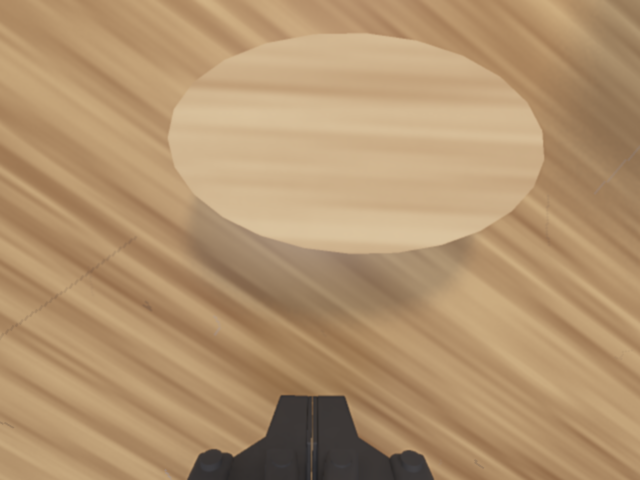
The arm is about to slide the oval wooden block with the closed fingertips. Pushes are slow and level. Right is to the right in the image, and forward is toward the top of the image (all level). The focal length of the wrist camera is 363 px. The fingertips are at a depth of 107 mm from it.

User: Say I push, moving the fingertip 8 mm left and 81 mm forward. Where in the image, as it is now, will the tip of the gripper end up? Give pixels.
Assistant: (278, 142)

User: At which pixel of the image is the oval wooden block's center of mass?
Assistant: (352, 152)

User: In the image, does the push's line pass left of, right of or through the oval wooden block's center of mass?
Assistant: Left of it

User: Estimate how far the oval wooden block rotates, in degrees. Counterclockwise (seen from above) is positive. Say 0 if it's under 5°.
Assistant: -22

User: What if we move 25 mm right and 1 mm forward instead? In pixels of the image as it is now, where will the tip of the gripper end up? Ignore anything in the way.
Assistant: (398, 421)
